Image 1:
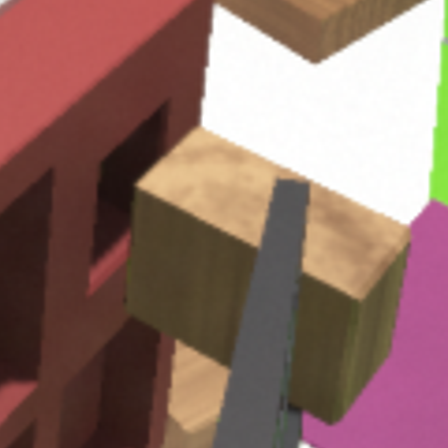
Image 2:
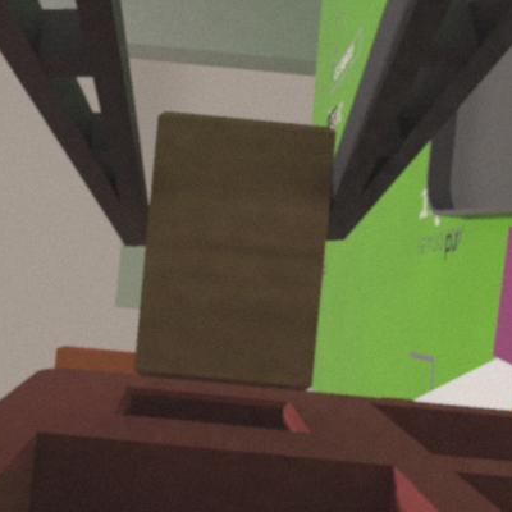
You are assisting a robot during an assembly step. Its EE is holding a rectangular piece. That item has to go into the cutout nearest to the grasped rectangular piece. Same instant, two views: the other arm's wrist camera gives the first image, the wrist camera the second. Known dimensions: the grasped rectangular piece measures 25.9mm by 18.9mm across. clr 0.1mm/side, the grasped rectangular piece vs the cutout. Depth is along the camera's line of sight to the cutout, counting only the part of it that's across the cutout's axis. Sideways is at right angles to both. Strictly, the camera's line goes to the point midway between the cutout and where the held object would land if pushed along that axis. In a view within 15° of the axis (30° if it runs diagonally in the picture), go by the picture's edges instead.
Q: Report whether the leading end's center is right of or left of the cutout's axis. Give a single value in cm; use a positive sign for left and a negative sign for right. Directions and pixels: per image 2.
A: -0.1
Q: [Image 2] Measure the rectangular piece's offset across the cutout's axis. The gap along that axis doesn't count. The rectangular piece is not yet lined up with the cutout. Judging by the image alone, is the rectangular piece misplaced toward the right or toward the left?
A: Toward the right
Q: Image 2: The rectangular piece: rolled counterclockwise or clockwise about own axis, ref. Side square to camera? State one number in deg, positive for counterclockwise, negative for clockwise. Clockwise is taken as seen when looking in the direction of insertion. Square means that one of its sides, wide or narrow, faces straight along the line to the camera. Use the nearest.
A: 3
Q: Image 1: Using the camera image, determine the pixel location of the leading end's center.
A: (157, 215)
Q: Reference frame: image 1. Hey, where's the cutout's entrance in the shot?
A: (129, 196)
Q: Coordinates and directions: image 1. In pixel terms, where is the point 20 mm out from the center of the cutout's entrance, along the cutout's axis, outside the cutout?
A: (236, 252)
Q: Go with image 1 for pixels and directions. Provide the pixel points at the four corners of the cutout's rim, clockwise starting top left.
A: (102, 163), (167, 103), (154, 226), (91, 290)
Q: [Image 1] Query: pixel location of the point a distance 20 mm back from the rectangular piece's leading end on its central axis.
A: (266, 272)
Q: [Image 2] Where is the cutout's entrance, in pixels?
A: (209, 407)
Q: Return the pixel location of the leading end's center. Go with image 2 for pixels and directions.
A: (219, 373)
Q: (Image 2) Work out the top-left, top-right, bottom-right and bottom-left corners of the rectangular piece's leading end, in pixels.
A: (147, 358), (287, 371), (303, 391), (140, 375)
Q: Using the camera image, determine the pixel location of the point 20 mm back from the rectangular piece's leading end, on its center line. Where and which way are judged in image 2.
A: (231, 247)
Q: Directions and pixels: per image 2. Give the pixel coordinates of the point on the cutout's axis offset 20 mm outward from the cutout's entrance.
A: (221, 280)
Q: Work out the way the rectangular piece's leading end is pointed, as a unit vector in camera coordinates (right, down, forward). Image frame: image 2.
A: [-0.10, 1.00, 0.00]
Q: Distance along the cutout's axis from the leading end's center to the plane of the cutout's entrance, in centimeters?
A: 0.5 cm
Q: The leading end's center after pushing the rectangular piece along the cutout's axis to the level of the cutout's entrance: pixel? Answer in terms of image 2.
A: (216, 407)
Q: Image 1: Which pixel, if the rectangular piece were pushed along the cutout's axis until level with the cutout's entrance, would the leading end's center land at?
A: (129, 201)
